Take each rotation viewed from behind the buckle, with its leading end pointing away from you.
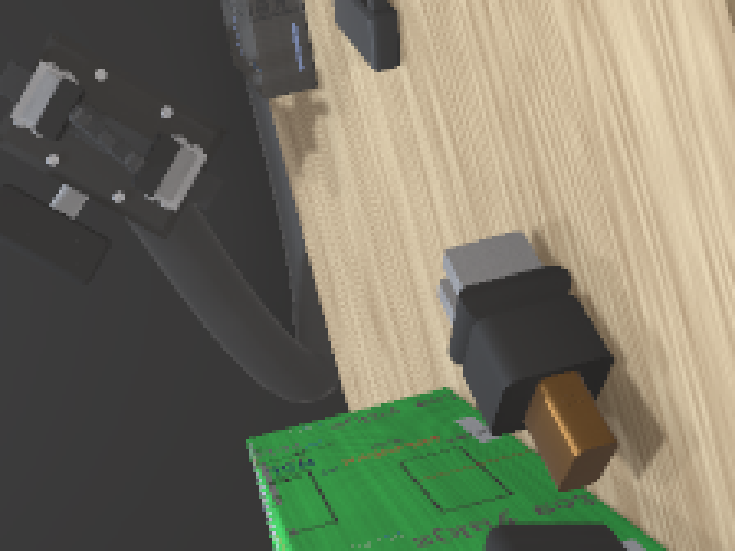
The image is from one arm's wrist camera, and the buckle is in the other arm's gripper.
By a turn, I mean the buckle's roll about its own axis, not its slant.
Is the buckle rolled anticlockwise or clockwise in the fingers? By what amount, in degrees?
Anticlockwise, 11°
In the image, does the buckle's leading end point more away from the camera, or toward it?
Toward
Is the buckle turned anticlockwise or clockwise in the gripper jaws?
Anticlockwise
